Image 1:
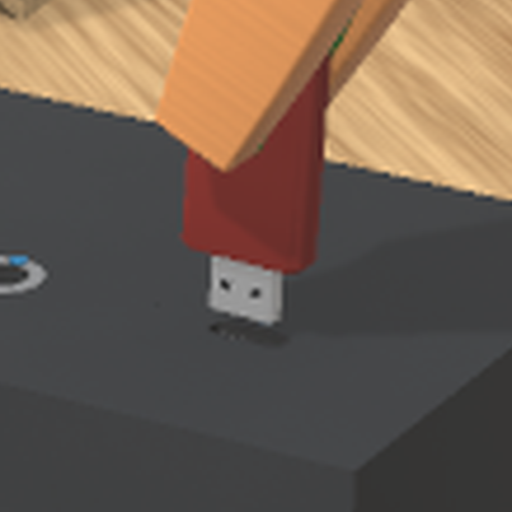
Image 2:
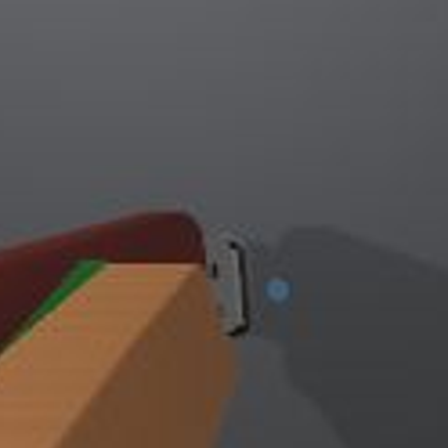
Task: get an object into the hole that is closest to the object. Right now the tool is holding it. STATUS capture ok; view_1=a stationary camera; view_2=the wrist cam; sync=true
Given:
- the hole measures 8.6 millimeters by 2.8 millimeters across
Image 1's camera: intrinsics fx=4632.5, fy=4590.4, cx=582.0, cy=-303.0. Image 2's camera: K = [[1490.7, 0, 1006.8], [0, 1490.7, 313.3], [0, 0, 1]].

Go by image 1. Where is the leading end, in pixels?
[244, 313]
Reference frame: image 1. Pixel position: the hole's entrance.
[248, 334]
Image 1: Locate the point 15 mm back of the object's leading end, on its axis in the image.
[253, 184]
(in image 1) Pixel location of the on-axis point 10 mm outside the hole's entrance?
[251, 248]
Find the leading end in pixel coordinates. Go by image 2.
[221, 284]
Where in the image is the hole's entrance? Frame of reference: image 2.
[231, 288]
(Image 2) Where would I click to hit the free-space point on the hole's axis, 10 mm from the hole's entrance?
[170, 308]
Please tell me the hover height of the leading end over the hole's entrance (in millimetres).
2.2 mm
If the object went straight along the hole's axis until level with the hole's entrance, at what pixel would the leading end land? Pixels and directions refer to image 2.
[234, 280]
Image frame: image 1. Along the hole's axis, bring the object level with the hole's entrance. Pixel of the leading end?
[243, 332]
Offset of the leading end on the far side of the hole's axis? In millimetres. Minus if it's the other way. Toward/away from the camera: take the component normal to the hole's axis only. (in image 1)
0.6
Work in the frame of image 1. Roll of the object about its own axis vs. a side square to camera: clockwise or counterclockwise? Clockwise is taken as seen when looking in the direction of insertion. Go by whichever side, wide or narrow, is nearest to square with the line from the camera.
clockwise
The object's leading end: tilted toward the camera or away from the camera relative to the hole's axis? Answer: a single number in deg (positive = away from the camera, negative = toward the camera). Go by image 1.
1
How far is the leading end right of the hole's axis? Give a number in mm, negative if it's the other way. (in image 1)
-0.5
